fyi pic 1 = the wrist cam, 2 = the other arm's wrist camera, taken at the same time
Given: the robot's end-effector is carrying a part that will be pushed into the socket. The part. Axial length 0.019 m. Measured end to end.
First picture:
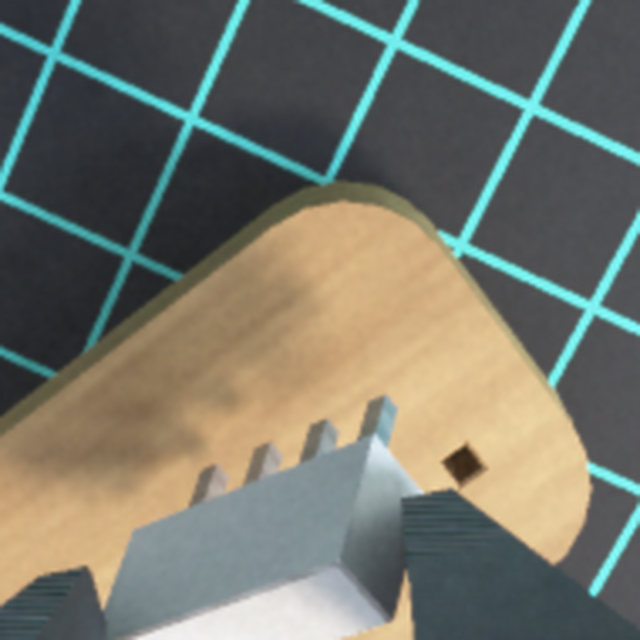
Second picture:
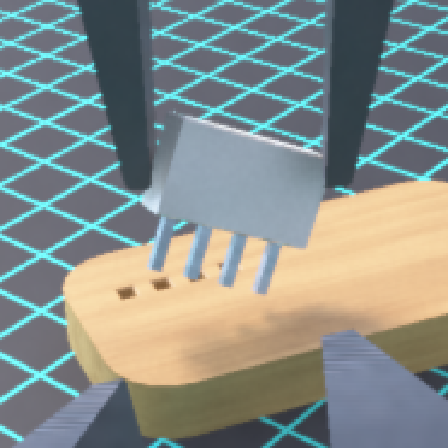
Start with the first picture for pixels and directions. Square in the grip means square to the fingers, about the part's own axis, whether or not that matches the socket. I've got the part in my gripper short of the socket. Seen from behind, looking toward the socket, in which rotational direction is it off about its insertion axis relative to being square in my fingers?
Counter-clockwise
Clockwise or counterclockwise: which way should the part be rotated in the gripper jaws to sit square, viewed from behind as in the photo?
Clockwise
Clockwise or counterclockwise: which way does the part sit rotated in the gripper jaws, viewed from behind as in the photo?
Counterclockwise
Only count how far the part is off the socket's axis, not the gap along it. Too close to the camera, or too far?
Too close.
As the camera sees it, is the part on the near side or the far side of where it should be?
the near side
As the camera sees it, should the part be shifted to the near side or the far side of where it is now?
the far side
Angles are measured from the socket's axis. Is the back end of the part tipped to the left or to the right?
left
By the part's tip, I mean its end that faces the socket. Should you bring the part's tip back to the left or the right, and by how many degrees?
The left, 14°
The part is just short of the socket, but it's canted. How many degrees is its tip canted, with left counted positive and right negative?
-14°
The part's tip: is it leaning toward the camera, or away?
toward
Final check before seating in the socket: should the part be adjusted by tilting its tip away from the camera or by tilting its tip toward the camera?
It should be adjusted by tilting its tip 25° away from the camera.
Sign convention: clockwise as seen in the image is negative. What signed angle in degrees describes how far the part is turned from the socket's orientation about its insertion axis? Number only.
-4
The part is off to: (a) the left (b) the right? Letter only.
a
